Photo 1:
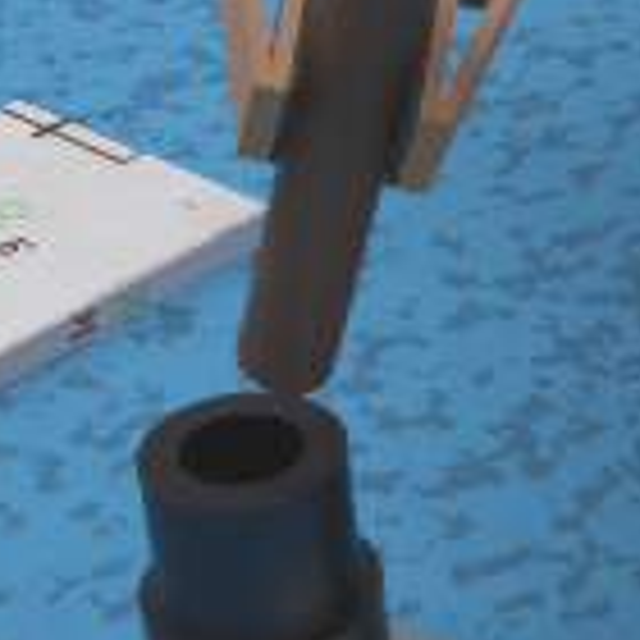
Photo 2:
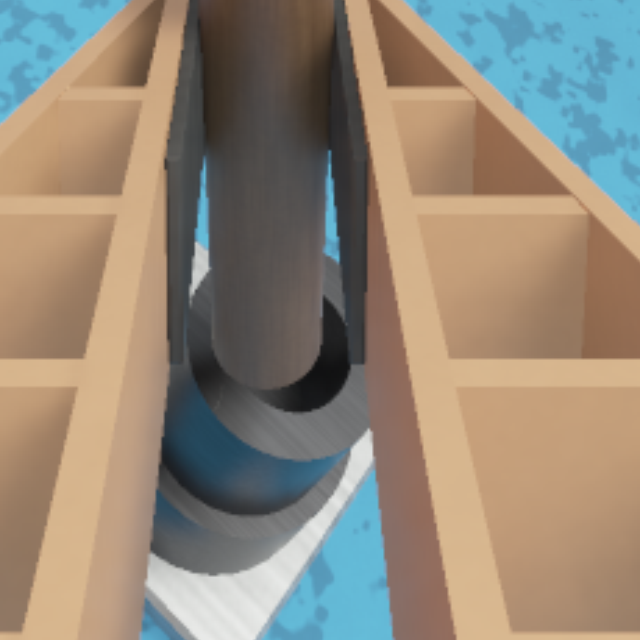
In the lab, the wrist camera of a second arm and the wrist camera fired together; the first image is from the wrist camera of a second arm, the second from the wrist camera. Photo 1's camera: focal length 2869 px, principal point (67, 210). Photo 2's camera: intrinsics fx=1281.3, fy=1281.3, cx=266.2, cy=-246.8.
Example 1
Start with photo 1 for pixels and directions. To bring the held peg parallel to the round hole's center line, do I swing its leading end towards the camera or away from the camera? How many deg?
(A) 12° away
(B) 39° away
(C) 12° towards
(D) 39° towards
C
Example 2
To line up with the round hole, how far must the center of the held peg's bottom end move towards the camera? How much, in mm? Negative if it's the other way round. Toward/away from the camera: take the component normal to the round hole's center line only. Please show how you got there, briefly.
Photo 1: leading end at (284, 359), round hole at (241, 449)
Photo 2: leading end at (266, 337), round hole at (290, 343)
Let g be the gap along the axis, d the offset away from photo 1's camera, and s the offset to the right in photo 1
s ≈ 5.5 mm
In photo 1 it looks 8.3 mm out along the axis: 0.84 g + 0.55 d - 0.01 s = 8.3
In photo 2 it looks -1.0 mm out along the axis: 0.48 g - 0.62 d - 0.62 s = -1.0
Solving: g = 8.3 mm, d = 2.5 mm
Answer: 2.5
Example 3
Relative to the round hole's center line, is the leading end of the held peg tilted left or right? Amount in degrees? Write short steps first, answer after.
Leading end at (284, 359)
30 mm back along its center line: (341, 127)
If it were straight, that would be at (250, 92)
The difference has a component of 84.4 px right
At about 10.64 px/mm, that's 84.4 / 10.64 = 7.9 mm
Its back end leans asin(7.9 / 30) = 15° that way, so its leading end points left
Answer: Left, 15°
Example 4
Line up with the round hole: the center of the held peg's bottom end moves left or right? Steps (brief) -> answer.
Leading end at (284, 359), round hole at (241, 449)
Gap along the axis ≈ 8.3 mm
Pushed straight in, it lands at (293, 428)
Its miss has a component of 54.1 px right
Scale that way ≈ 9.91 px/mm
Offset = 54.1 / 9.91 = 5.5 mm
Answer: Left
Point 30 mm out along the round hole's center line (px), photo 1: (205, 188)
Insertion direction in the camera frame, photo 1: [0.14, 0.87, 0.47]
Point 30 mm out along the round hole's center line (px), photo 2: (399, 200)
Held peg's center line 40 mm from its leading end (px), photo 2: (266, 27)
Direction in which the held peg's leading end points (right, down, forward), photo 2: [0.00, 0.84, 0.54]
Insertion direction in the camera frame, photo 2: [-0.30, 0.70, 0.65]
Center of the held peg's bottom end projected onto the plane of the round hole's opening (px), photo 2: (241, 371)
